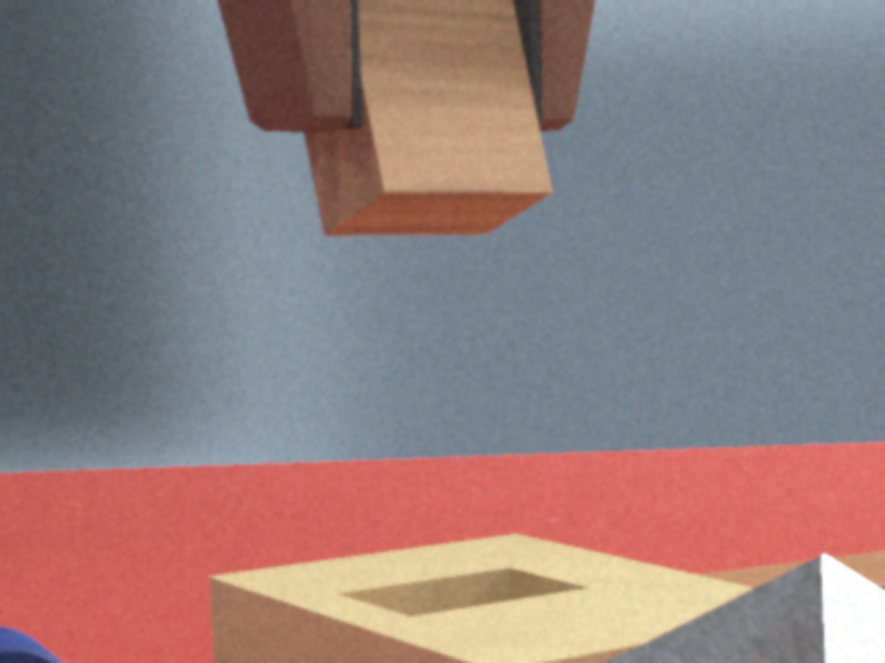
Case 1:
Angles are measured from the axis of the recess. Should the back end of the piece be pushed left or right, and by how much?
Right, 10°

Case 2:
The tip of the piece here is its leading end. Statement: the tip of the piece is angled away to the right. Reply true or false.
true

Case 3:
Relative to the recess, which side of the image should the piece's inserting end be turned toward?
Left

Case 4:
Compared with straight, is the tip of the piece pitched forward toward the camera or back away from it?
The tip is pitched forward toward the camera.

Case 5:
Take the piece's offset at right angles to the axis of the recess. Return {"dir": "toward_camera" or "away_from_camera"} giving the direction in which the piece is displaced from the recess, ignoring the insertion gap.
{"dir": "toward_camera"}

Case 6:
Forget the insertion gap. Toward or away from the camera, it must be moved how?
Away from the camera

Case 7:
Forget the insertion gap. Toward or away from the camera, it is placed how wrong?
Too much toward the camera

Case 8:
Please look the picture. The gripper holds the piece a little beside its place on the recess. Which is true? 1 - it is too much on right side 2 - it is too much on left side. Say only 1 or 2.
2
